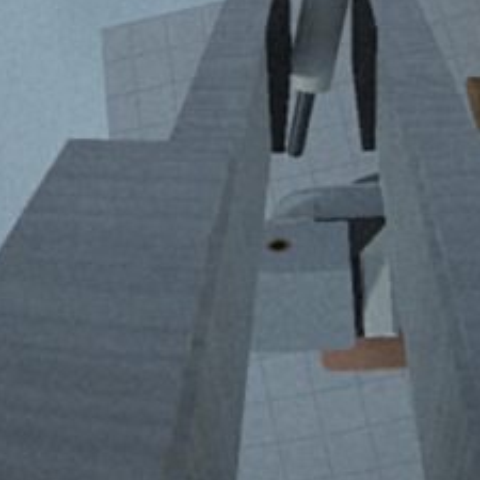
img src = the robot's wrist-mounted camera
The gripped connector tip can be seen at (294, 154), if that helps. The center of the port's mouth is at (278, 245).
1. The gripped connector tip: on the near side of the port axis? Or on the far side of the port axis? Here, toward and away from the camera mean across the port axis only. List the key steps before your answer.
Leading end at (294, 154), port at (278, 245)
Gap along the axis ≈ 30.0 mm
Pushed straight in, it lands at (304, 259)
Its miss has a component of 16.1 px to the near side
Scale that way ≈ 2.27 px/mm
Offset = 16.1 / 2.27 = 7.1 mm
Answer: Near side
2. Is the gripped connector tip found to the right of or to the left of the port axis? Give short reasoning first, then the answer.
Leading end at (294, 154), port at (278, 245)
Gap along the axis ≈ 30.0 mm
Pushed straight in, it lands at (304, 259)
Its miss has a component of 24.6 px right
Scale that way ≈ 3.96 px/mm
Offset = 24.6 / 3.96 = 6.2 mm
Answer: Right
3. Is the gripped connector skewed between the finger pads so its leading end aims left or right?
Left
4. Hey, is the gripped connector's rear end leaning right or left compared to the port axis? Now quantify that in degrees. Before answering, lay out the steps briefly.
Leading end at (294, 154)
30 mm back along its center line: (318, 32)
If it were straight, that would be at (282, 30)
The difference has a component of 35.5 px right
At about 4.67 px/mm, that's 35.5 / 4.67 = 7.6 mm
Its rear end leans asin(7.6 / 30) = 15° that way, so its leading end points left
Answer: Right, 15°
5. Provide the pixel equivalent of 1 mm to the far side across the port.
2.2
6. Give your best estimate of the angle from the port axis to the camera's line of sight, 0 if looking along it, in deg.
55°
